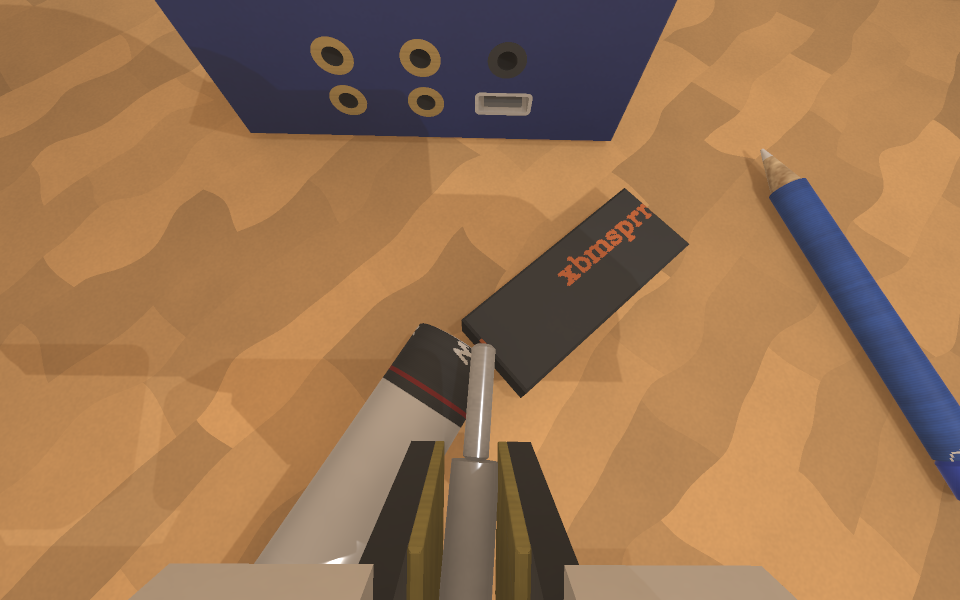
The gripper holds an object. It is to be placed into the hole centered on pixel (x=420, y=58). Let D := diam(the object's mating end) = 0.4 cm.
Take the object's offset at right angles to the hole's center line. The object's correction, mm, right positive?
-14.5 mm

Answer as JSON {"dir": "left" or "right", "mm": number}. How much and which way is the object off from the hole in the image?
{"dir": "right", "mm": 14.5}

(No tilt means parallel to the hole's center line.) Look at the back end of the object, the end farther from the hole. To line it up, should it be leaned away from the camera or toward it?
Toward it

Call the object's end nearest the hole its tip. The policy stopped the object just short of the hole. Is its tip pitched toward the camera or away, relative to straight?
Its tip is pitched toward the camera.

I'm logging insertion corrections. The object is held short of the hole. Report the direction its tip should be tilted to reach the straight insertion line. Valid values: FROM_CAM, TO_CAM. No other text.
FROM_CAM

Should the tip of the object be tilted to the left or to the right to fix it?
The tip should be tilted to the left.

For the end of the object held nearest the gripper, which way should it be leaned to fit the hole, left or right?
right
